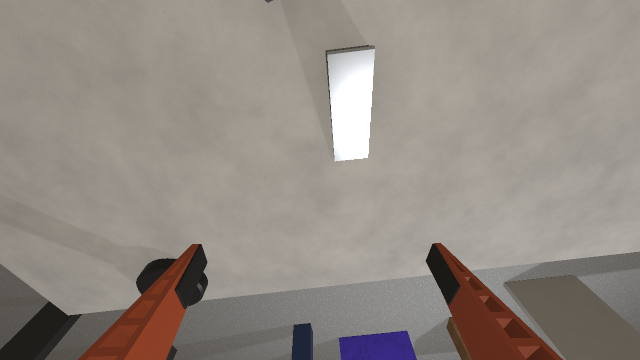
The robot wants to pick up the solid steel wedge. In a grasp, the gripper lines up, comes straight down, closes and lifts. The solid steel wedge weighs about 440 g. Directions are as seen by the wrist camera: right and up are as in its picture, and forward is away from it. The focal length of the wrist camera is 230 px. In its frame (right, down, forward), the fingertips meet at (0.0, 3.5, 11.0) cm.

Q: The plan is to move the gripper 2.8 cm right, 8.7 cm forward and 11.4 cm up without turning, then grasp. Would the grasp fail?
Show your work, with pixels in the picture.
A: Open fingertips: (289, 86) and (413, 89)
Their height above the table: 1.4 cm
Way in: clear.
The fingers overlap it by 0.9 cm from their tips.
Width at the pads: 3.6 cm
Once gripped, the pads press on it about 5° from head-on.
Weight: about 440 g
Center of mass: (349, 96), 0.9 cm horizontally from the middle of where it's gripped
The pads can hold that.
Answer: No

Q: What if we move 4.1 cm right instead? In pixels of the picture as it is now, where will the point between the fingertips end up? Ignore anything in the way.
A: (404, 252)

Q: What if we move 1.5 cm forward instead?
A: (319, 243)
